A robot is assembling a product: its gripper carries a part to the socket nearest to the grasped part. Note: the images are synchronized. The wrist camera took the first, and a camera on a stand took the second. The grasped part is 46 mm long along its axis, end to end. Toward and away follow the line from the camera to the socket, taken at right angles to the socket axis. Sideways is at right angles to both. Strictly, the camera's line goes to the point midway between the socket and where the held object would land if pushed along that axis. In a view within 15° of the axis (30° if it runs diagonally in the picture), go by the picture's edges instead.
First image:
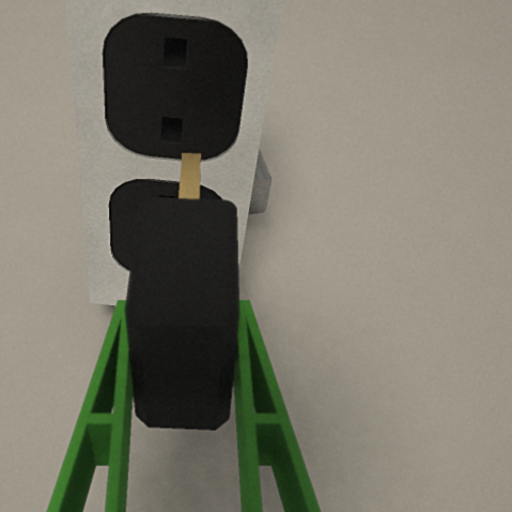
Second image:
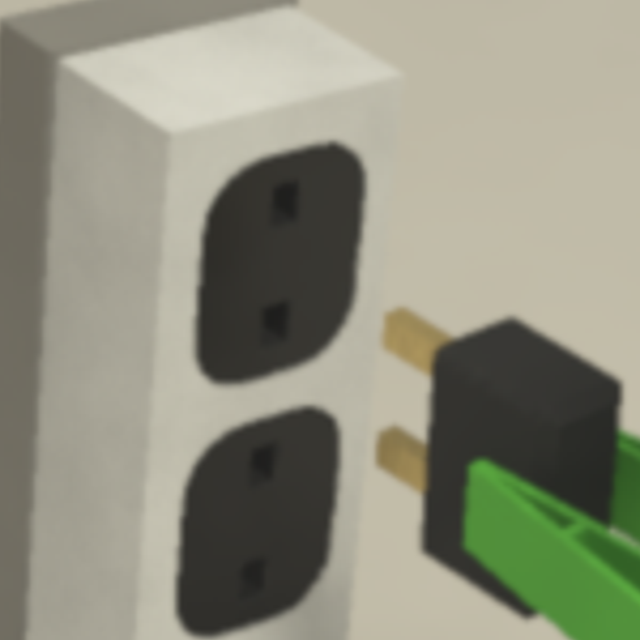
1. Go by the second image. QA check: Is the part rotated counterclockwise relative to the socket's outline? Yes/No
Yes
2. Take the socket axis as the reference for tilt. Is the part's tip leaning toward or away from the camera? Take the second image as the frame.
It's leaning toward the camera.
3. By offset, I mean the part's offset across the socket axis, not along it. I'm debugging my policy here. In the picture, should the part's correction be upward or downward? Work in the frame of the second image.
Upward
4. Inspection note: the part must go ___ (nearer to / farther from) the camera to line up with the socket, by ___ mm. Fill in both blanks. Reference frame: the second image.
Nearer to, 14 mm
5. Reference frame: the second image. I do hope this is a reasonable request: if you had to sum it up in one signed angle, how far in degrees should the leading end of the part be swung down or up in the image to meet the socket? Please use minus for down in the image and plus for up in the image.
+2°
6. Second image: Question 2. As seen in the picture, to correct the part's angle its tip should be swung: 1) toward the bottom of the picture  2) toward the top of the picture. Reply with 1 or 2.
2
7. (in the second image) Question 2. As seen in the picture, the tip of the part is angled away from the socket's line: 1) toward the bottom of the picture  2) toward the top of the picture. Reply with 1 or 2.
1
